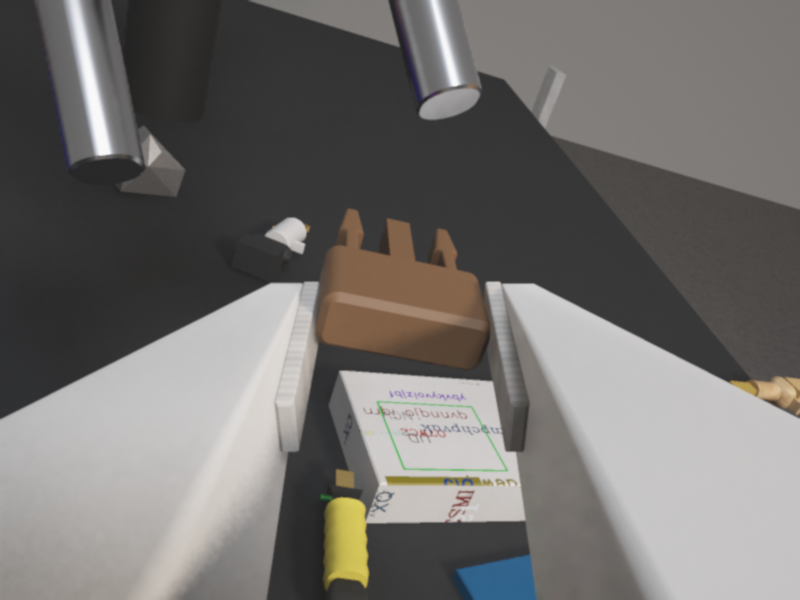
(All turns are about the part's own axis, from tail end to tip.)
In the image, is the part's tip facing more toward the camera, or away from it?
away
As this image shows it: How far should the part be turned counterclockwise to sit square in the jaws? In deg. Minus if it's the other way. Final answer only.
15
